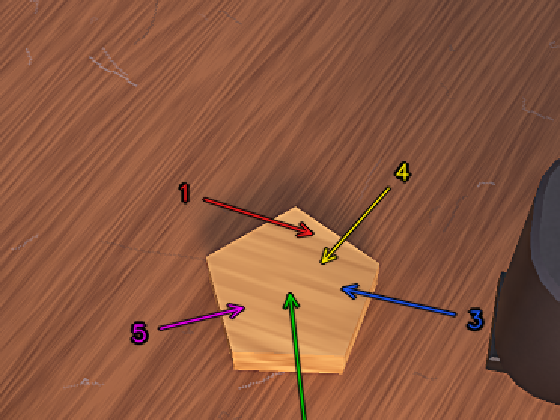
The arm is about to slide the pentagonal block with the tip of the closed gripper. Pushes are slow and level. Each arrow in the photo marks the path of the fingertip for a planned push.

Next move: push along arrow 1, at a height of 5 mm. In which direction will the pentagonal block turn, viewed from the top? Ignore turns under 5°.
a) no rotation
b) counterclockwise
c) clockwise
c
